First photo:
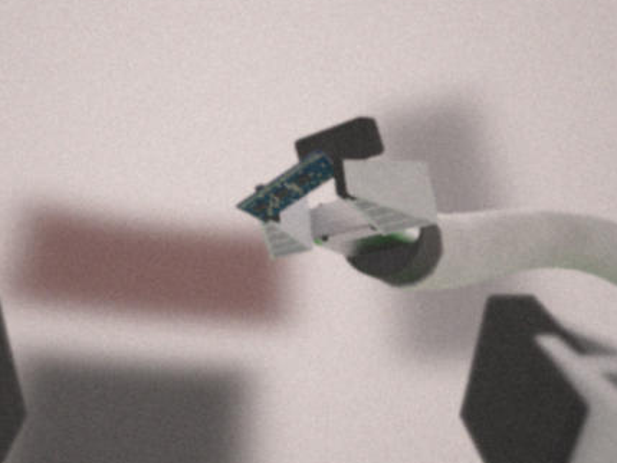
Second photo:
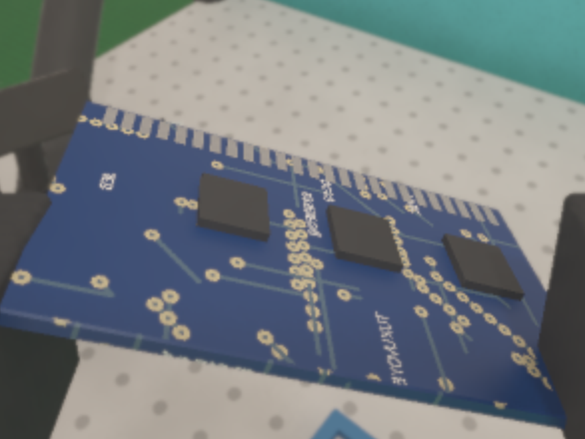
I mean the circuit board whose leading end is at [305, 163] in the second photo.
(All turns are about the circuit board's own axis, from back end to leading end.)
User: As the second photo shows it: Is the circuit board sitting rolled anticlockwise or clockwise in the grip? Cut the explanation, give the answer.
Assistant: Clockwise

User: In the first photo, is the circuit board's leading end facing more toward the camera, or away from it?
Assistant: Toward

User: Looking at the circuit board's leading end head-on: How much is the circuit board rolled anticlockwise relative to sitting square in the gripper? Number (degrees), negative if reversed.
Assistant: 20.6

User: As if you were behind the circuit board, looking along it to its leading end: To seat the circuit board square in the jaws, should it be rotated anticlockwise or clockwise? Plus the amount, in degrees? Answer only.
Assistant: 20.6° anticlockwise

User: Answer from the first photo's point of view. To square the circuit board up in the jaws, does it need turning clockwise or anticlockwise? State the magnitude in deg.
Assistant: 20.6° clockwise
